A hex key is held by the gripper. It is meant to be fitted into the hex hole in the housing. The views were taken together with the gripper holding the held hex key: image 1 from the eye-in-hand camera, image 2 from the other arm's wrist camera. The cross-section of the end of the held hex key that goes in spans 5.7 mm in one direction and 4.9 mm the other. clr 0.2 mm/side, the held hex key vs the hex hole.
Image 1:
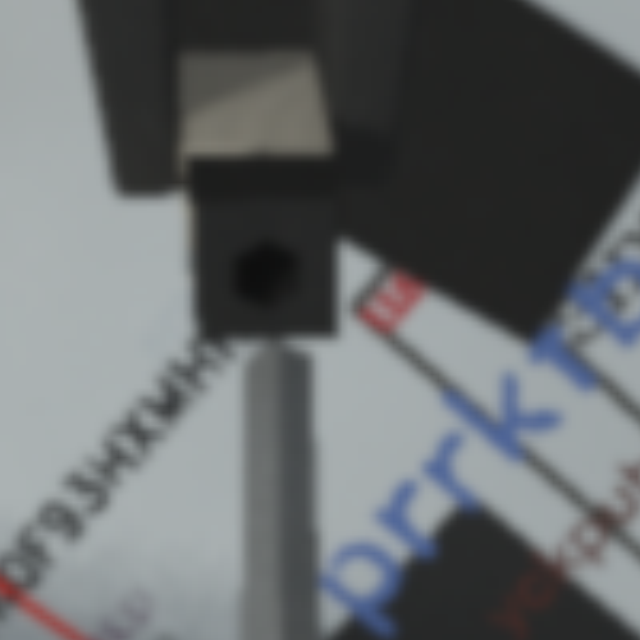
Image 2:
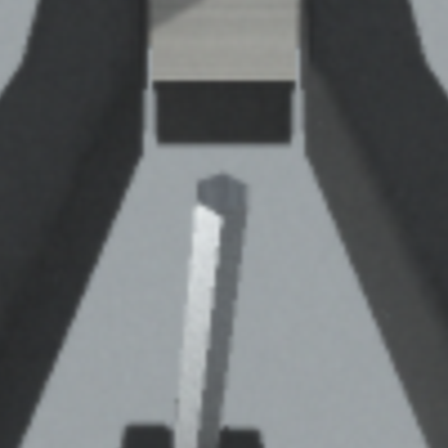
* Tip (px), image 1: (279, 370)
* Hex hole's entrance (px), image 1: (267, 275)
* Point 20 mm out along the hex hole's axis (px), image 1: (288, 423)
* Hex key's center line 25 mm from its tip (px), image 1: (281, 575)
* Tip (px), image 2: (223, 191)
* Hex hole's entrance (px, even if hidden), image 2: (223, 94)
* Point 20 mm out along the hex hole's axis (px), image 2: (223, 235)
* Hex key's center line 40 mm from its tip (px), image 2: (197, 430)
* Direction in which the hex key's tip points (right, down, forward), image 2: [0.07, -0.79, -0.61]
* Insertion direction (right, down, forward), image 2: [0.00, -0.76, -0.65]
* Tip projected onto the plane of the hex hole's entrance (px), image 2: (222, 95)
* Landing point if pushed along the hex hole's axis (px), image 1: (265, 275)
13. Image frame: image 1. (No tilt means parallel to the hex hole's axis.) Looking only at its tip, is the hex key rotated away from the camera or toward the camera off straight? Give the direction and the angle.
Away from the camera, 3°
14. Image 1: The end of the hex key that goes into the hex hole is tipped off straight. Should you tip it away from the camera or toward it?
toward
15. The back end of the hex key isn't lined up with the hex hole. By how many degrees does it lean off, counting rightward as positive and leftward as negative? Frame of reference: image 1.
-4°
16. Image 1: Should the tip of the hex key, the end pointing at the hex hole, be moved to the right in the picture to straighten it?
No
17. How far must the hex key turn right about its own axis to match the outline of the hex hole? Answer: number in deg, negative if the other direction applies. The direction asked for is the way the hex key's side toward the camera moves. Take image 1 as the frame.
2
